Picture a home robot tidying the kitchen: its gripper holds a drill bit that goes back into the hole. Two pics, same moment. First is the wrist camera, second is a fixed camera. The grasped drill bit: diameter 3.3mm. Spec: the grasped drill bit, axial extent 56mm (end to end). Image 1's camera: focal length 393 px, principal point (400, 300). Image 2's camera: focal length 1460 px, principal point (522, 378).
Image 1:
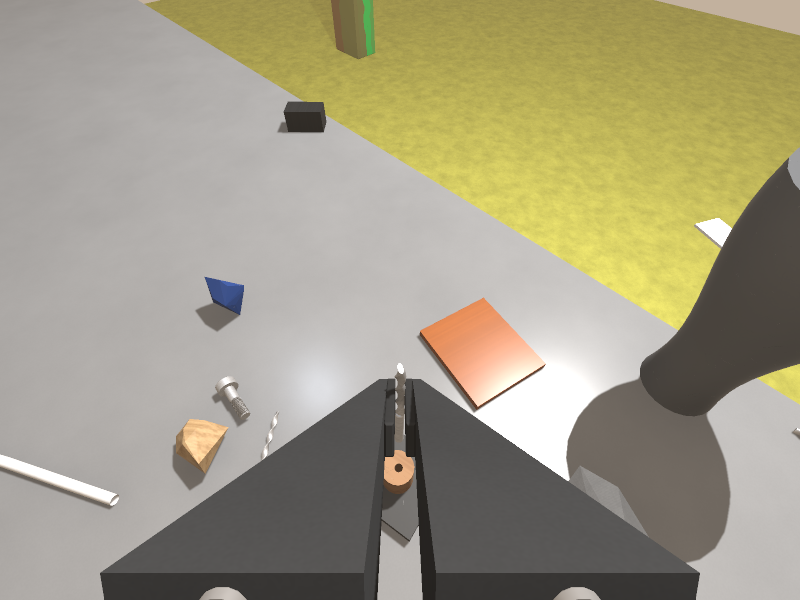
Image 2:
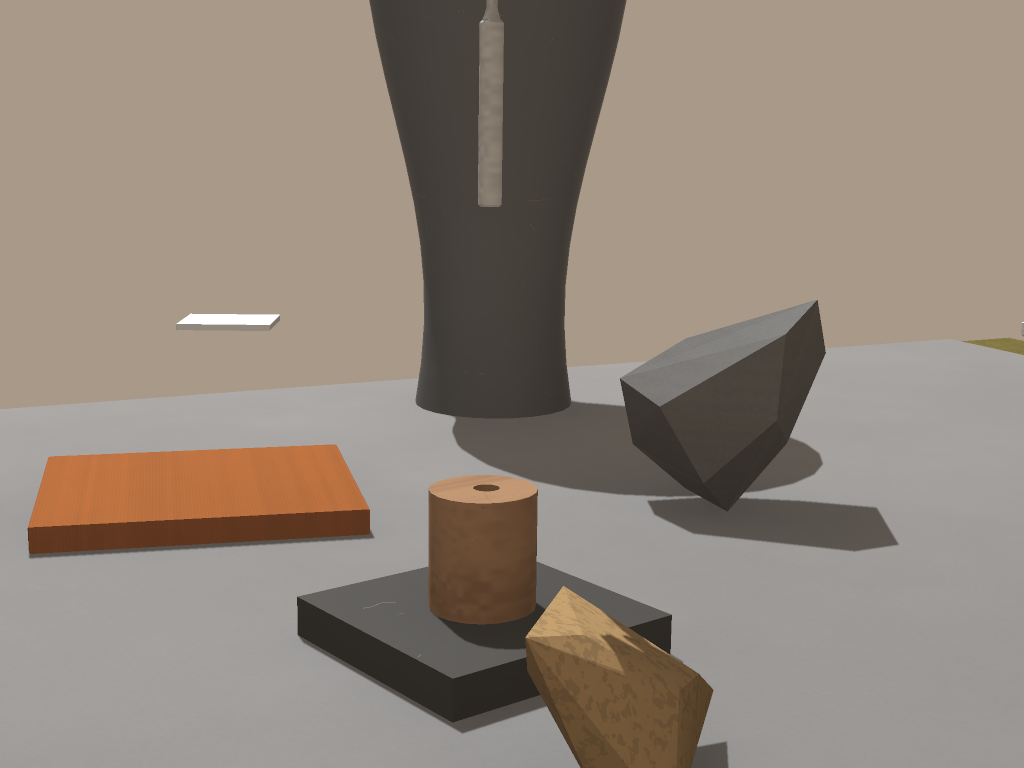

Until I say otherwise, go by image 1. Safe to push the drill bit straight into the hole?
Yes. It's lined up and straight, so push it straight in.
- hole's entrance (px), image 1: (398, 467)
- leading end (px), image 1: (398, 438)
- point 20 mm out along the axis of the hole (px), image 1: (398, 454)
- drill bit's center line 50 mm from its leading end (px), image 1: (400, 379)
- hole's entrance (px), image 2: (486, 487)
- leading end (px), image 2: (489, 206)
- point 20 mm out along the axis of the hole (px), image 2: (487, 351)
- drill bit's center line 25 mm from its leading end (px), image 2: (491, 23)
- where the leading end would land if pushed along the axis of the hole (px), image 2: (486, 487)
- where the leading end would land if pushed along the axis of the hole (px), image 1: (399, 467)
